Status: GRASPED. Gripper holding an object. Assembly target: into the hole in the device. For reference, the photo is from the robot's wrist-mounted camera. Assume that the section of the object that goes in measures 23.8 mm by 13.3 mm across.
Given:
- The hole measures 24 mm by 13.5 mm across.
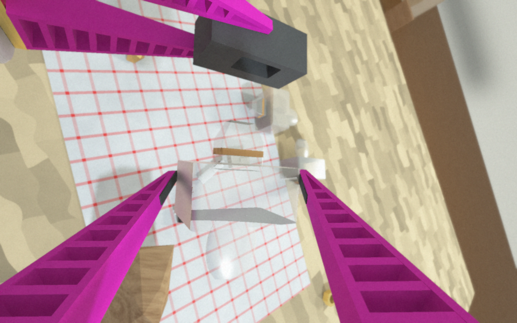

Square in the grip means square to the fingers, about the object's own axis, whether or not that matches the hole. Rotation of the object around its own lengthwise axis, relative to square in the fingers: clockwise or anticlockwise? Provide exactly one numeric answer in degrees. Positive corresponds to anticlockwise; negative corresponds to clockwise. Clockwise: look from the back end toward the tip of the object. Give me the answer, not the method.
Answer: -29

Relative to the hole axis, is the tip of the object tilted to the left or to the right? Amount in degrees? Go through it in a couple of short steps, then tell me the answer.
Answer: Tip at (240, 122)
50 mm back along its center line: (234, 216)
If it were straight, that would be at (237, 218)
The difference has a component of 4.1 px to the left
At about 1.93 px/mm, that's 4.1 / 1.93 = 2.1 mm
Its back end leans asin(2.1 / 50) = 2° that way, so its tip points to the right
Final answer: 2 deg right

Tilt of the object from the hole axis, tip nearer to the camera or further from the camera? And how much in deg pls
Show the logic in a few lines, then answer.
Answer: If it were straight, the object would be seen about 75° from end-on
It's seen about 81° from end-on
Its back end leans 81 - 75 = 6° further from the camera, so its tip points nearer to the camera
Final answer: 6 deg nearer

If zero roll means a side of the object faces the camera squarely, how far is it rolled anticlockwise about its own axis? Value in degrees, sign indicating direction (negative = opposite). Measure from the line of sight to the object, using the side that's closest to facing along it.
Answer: -25

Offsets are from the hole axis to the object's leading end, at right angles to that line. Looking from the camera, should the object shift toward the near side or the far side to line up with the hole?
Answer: Near side

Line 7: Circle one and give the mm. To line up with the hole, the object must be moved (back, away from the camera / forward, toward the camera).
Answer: Forward, toward the camera, 1.9 mm
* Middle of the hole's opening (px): (256, 68)
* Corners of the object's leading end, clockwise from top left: (225, 121), (231, 119), (255, 123), (248, 125)
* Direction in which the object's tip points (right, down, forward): [0.07, -1.00, 0.00]
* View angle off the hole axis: 63 deg
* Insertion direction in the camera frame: [0.02, -0.99, 0.10]
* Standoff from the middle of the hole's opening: 29.2 mm
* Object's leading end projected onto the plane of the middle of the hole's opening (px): (241, 69)
